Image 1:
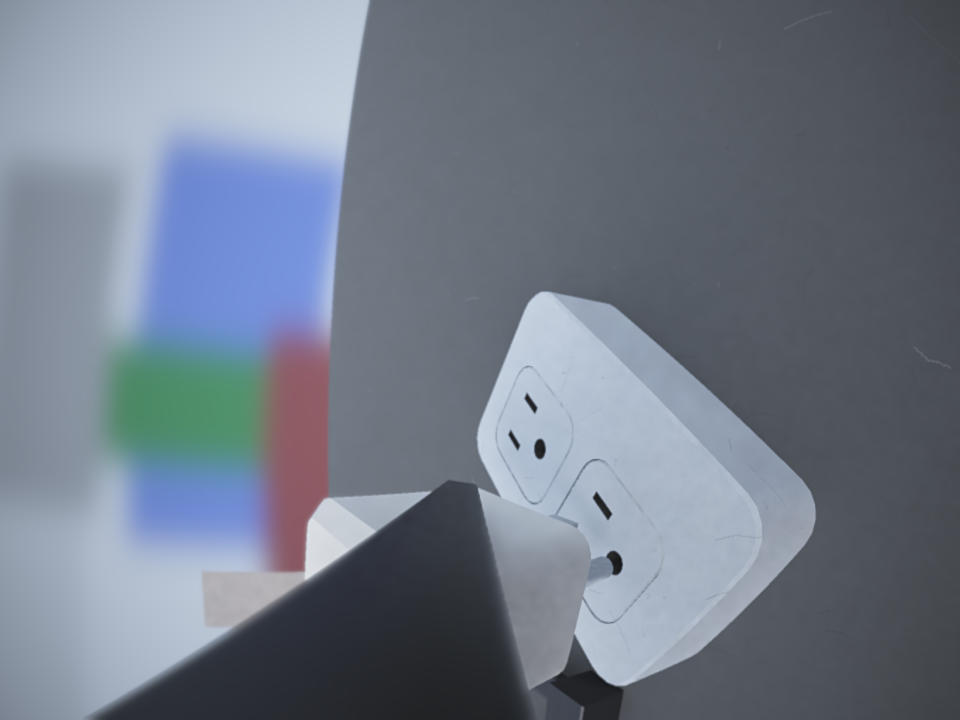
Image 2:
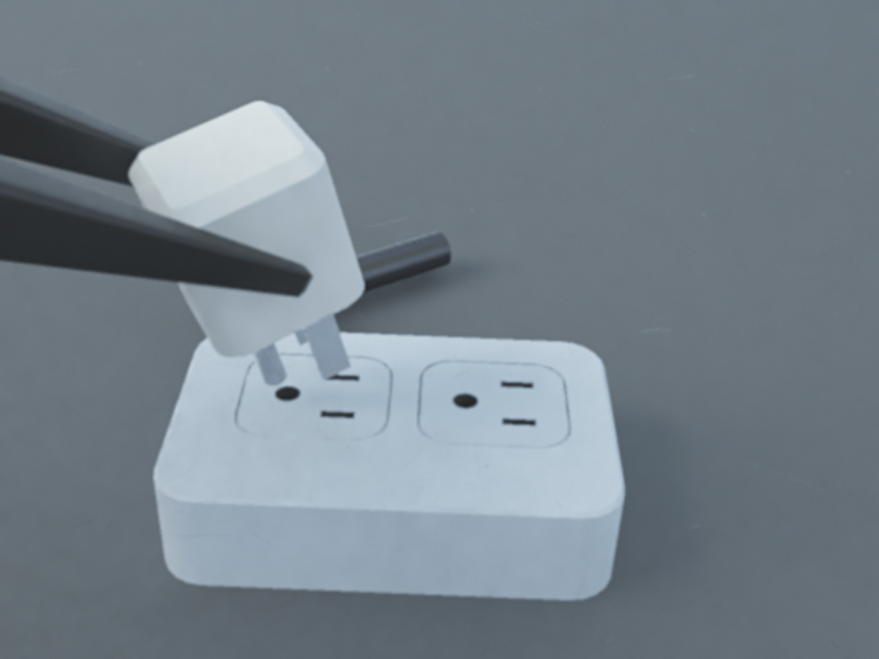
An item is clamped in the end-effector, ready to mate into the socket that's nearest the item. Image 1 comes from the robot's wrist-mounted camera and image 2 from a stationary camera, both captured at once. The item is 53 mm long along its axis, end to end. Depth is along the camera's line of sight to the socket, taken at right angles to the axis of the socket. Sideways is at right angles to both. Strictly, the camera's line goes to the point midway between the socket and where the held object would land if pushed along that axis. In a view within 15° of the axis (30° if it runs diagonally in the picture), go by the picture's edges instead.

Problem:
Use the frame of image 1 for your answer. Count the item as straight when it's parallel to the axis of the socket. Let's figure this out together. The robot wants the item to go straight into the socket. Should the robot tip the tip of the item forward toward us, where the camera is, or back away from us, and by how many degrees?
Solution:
Forward toward us, 15 degrees.
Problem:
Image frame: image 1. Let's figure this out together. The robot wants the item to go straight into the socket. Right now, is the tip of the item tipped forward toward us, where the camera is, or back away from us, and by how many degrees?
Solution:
Back away from us, 15 degrees.
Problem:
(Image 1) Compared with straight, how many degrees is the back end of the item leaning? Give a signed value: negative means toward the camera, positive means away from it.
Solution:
-15°
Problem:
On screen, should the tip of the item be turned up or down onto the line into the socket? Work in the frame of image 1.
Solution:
down
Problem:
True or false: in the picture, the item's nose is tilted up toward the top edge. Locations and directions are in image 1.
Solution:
True
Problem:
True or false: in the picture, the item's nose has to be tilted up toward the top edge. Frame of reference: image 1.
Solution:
False
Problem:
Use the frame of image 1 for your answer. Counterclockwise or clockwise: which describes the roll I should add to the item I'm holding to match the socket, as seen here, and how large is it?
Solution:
Clockwise, 28°.
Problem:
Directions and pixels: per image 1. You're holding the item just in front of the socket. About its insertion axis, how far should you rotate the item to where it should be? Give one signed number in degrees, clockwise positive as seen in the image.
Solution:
+28°
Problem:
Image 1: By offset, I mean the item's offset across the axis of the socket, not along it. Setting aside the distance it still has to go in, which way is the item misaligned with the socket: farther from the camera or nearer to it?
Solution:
Nearer
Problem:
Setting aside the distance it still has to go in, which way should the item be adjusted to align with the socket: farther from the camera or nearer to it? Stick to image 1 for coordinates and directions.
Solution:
Farther
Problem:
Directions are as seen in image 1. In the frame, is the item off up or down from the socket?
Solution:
down
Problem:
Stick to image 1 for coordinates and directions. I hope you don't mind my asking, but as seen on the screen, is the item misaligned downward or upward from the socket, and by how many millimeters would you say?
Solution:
Downward, 2.5 mm
